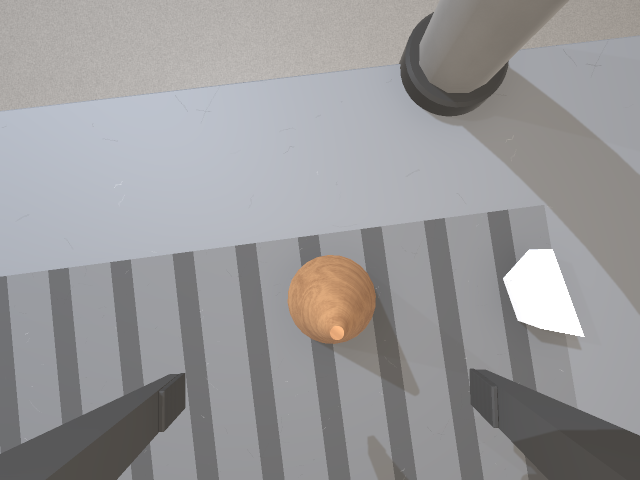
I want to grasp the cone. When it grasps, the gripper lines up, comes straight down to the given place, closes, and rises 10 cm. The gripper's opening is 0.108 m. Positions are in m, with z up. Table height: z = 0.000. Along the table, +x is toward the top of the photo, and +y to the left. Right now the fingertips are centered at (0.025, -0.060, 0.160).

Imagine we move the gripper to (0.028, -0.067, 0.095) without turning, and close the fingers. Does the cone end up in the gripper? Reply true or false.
true

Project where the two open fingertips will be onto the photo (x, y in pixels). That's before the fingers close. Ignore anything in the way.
(246, 335) and (429, 332)

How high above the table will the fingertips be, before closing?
0.095 m

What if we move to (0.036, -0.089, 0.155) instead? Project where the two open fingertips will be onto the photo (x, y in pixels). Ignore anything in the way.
(265, 356) and (537, 352)

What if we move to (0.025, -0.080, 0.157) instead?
(241, 386) and (517, 382)

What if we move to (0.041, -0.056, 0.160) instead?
(177, 347) and (458, 343)

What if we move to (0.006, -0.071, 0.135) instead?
(234, 406) and (469, 403)

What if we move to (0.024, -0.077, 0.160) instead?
(230, 390) and (514, 386)

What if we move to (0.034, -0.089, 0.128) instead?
(275, 341) and (497, 338)

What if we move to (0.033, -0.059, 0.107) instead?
(228, 332) and (422, 329)

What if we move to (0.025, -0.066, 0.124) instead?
(230, 357) and (447, 354)
